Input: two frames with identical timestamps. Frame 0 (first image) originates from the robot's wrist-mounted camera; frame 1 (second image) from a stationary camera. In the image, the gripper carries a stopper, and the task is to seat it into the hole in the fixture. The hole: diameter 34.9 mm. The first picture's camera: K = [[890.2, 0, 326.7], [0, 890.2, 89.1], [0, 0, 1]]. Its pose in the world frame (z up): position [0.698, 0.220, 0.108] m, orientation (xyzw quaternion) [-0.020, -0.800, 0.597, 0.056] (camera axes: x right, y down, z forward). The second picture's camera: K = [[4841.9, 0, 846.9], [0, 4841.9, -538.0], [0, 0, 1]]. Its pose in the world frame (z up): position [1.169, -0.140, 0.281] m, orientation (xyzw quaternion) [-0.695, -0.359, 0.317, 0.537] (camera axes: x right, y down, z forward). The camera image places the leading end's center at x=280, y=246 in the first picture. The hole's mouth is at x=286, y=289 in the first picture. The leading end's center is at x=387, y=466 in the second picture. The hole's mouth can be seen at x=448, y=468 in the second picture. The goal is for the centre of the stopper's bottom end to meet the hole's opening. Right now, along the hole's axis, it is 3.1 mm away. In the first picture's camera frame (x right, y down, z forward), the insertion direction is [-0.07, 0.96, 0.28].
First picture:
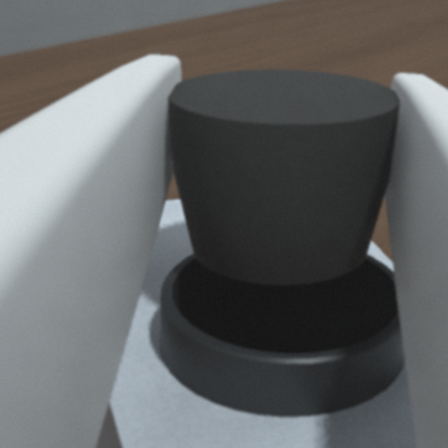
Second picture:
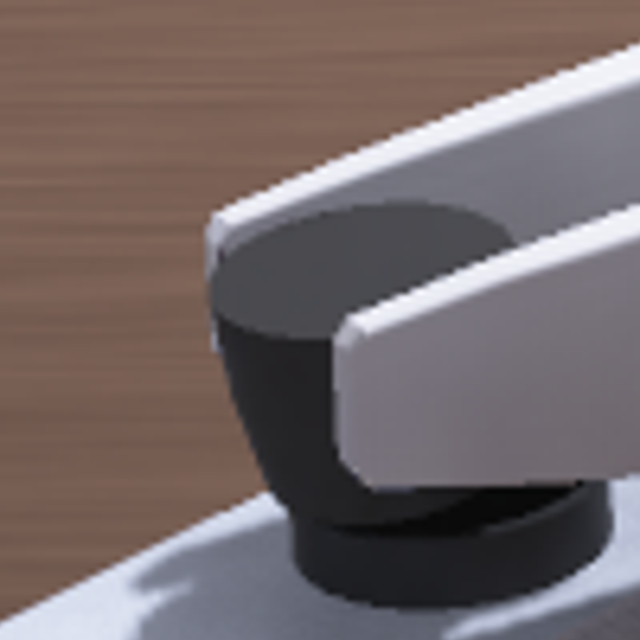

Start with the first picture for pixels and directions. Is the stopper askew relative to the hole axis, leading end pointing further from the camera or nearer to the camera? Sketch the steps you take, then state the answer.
If it were straight, the stopper would be seen about 64° from end-on
It's seen about 67° from end-on
Its tail end leans 67 - 64 = 3° further from the camera, so its leading end points nearer to the camera
=> Nearer

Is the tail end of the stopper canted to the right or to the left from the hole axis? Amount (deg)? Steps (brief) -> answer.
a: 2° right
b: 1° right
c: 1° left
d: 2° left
Leading end at x=280, y=246
20 mm back along its center line: x=283, y=127
If it were straight, that would be at x=287, y=129
The difference has a component of 3.8 px to the left
At about 6.42 px/mm, that's 3.8 / 6.42 = 0.6 mm
Its tail end leans asin(0.6 / 20) = 2° that way, so its leading end points to the right
=> d

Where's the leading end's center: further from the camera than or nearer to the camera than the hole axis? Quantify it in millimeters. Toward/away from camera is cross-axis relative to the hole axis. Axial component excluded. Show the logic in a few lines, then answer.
The first picture: leading end at x=280, y=246, hole at x=286, y=289
The second picture: leading end at x=387, y=466, hole at x=448, y=468
Let g be the gap along the axis, d the offset away from the first picture's camera, and s the offset to the right in the first picture
s ≈ -1.4 mm
In the first picture it looks 6.7 mm out along the axis: 0.87 g + 0.49 d = 6.7
In the second picture it looks -7.1 mm across the axis (right is positive): -0.93 d - 0.37 s = -7.1
Solving: g = 3.1 mm, d = 8.2 mm
=> Further, 8.2 mm

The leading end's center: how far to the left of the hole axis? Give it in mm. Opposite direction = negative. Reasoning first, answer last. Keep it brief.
Leading end at x=280, y=246, hole at x=286, y=289
Gap along the axis ≈ 3.1 mm
Pushed straight in, it lands at x=279, y=263
Its miss has a component of 8.7 px to the left
Scale that way ≈ 6.33 px/mm
Offset = 8.7 / 6.33 = 1.4 mm
=> +1.4
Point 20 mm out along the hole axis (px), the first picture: x=294, y=167
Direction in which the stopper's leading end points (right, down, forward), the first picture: [-0.04, 0.97, 0.23]
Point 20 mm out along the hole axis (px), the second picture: x=435, y=311
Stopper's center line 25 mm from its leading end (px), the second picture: x=361, y=271
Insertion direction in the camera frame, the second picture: [0.06, 0.97, 0.22]
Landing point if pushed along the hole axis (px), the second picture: x=389, y=490
